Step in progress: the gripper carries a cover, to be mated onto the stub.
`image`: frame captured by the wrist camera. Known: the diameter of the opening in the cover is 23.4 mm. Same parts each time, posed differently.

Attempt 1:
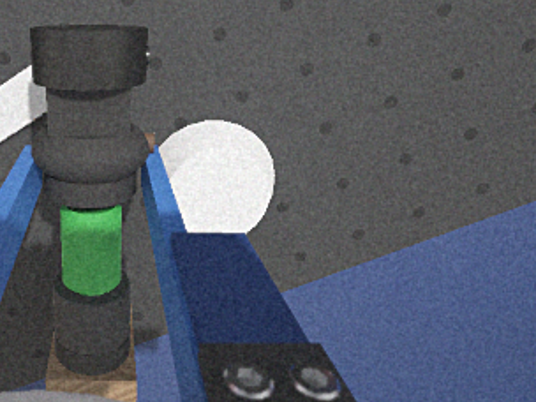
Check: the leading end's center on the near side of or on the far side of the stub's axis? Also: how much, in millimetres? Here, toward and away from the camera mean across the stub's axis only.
0.0 mm
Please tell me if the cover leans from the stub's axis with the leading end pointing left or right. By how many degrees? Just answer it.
0°
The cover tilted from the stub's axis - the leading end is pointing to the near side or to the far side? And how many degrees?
0°

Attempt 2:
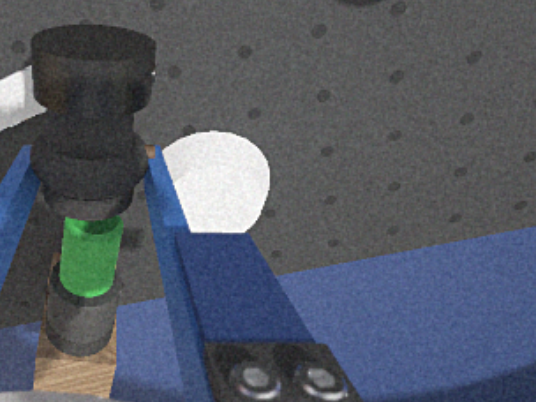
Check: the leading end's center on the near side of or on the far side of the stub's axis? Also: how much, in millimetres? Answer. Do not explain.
near side, 0.6 mm
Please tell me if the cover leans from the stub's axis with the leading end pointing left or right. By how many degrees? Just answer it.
right, 4°
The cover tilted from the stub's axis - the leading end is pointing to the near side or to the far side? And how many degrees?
near side, 1°

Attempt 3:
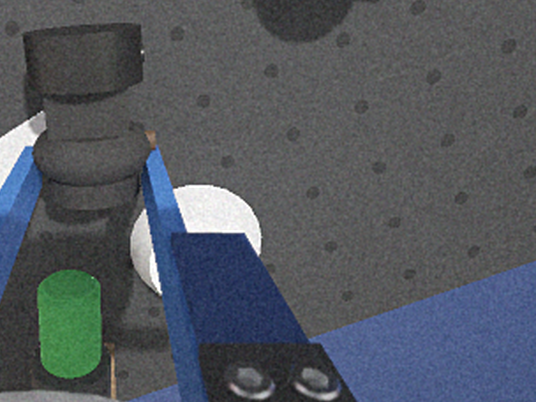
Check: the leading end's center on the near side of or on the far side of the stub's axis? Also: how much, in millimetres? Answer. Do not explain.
far side, 12.3 mm
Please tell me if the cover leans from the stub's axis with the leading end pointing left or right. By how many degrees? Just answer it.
right, 4°
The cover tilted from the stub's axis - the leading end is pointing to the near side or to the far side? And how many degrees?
far side, 1°

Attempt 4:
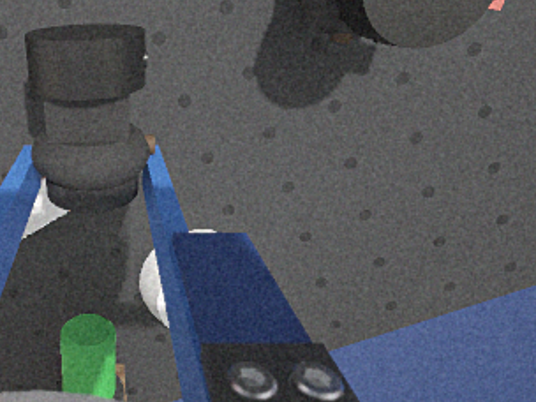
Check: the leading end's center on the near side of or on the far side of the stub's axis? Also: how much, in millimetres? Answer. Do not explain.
far side, 2.8 mm
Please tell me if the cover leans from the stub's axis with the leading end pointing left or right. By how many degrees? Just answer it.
right, 2°
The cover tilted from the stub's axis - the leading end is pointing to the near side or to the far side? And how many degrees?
far side, 2°

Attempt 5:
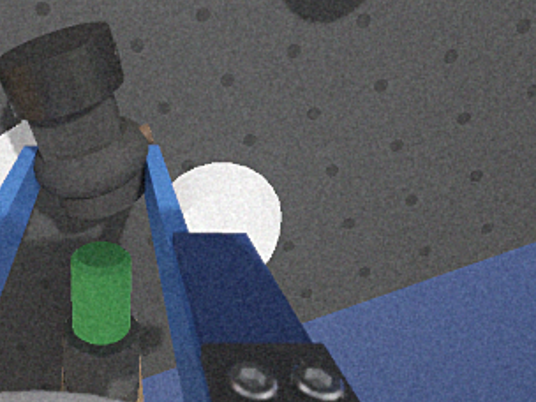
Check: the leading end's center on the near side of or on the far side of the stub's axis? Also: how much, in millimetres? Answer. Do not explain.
far side, 5.2 mm
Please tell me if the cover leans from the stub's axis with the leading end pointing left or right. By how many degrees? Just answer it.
right, 17°
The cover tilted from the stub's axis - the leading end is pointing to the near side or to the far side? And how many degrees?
far side, 9°

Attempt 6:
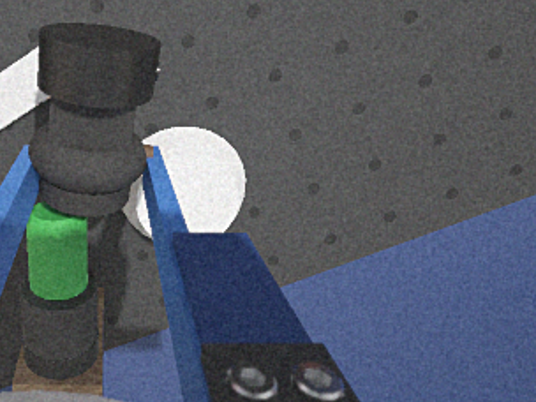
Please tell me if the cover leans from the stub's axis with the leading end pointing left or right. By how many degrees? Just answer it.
left, 6°
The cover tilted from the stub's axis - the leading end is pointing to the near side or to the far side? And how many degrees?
far side, 8°
